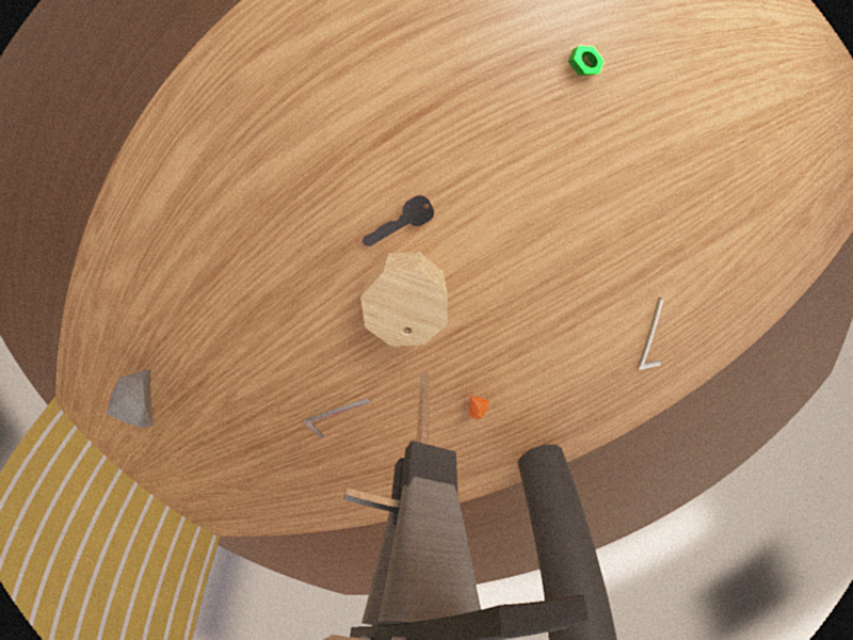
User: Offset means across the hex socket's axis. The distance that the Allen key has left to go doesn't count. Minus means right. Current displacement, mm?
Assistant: -10.7 mm
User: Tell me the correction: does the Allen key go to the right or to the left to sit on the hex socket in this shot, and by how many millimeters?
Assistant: To the left, 10.7 millimeters
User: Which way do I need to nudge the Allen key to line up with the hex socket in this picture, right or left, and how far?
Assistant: Left, 10.7 mm
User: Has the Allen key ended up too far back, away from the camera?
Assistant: Yes
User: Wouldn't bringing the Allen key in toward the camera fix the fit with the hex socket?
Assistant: Yes
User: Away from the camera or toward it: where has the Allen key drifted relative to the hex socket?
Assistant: Away from it
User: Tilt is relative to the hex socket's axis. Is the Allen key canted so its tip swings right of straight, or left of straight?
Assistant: Right
